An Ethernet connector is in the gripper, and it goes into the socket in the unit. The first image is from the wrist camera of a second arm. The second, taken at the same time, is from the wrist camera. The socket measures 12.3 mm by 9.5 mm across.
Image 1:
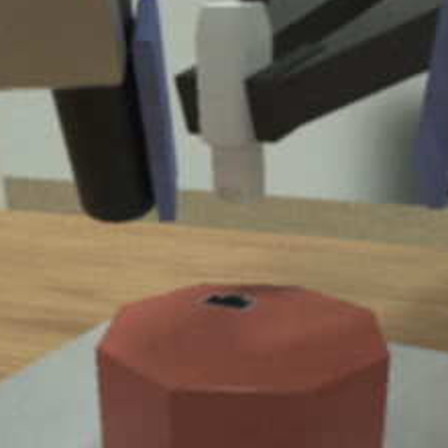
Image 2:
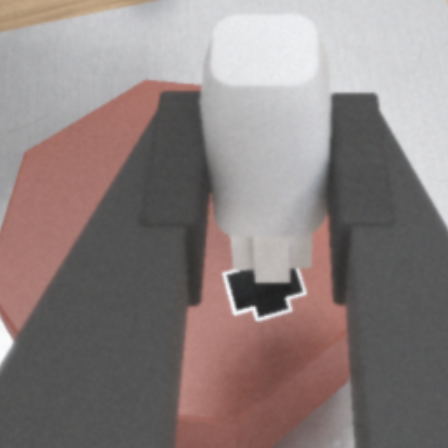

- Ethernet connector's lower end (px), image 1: (239, 199)
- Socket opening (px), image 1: (227, 302)
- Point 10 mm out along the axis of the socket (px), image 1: (227, 265)
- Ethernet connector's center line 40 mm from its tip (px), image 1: (233, 32)
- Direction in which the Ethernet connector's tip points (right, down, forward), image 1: [0.03, 0.90, 0.43]
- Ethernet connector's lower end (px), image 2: (273, 250)
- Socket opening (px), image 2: (264, 283)
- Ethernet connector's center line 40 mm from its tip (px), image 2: (266, 81)
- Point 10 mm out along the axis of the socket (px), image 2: (264, 259)
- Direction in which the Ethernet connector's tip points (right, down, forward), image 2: [-0.04, 0.68, 0.74]
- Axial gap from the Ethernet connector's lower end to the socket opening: 26 mm
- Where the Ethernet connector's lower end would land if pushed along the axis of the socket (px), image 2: (271, 315)
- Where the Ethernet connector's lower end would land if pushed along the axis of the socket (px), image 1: (238, 295)
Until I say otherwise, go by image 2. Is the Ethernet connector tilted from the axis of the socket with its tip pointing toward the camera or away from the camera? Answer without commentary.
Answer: Toward
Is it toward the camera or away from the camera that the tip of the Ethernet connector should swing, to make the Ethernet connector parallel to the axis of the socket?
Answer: Away
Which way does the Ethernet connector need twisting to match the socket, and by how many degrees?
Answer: Counterclockwise, 16.4°
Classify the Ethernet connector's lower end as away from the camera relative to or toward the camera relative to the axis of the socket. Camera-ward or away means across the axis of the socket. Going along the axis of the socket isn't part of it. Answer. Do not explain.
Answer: Toward
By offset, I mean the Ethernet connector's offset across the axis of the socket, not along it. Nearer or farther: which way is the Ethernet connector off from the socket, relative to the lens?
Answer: Nearer
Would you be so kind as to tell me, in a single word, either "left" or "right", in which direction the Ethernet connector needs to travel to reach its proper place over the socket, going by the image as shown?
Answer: left
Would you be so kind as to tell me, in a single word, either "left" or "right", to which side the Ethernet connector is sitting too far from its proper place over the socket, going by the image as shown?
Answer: right
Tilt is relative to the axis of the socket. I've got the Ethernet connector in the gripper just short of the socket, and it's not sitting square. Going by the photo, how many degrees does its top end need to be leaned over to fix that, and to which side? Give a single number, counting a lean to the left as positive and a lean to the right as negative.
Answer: -1.8°
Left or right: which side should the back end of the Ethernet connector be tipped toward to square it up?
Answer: Right
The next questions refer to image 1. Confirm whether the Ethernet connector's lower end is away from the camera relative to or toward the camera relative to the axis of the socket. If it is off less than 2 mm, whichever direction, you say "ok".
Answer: Away
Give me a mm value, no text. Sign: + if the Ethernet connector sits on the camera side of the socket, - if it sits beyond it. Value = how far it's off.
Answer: -5
